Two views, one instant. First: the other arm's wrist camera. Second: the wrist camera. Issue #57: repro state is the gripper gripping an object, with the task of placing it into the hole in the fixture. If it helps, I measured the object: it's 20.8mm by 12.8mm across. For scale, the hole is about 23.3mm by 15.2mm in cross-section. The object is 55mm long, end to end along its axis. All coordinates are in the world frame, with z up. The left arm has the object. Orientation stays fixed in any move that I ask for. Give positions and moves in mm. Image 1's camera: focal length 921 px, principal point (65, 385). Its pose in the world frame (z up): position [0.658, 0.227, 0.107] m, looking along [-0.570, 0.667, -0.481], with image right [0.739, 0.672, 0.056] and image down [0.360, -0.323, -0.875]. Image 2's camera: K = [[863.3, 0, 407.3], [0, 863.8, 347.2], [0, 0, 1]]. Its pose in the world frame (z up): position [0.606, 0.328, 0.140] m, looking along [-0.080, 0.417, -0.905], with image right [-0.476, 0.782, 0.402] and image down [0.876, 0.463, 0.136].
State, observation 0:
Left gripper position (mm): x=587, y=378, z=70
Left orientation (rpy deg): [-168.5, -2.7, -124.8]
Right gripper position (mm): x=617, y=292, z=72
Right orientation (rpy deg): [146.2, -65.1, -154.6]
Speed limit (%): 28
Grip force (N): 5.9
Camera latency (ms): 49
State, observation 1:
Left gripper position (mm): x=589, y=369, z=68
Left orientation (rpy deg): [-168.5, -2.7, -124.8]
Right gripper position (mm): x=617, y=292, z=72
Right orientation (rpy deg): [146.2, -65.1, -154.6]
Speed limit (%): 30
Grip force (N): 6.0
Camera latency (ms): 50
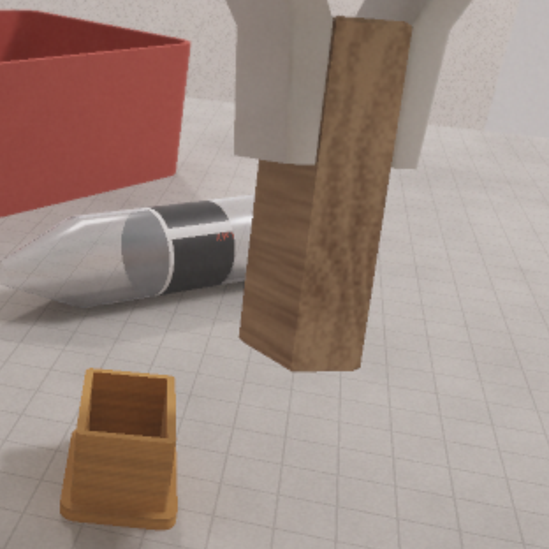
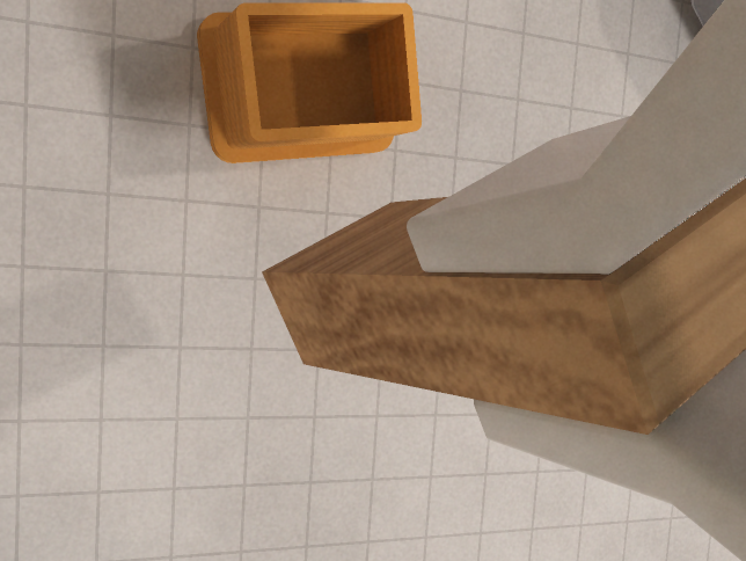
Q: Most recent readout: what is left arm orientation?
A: [-168.5, -2.7, -124.8]
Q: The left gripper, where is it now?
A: x=589, y=369, z=68
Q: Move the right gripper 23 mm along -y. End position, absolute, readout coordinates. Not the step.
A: x=617, y=269, z=72
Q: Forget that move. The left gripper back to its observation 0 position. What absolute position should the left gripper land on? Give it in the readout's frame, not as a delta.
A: x=587, y=378, z=70
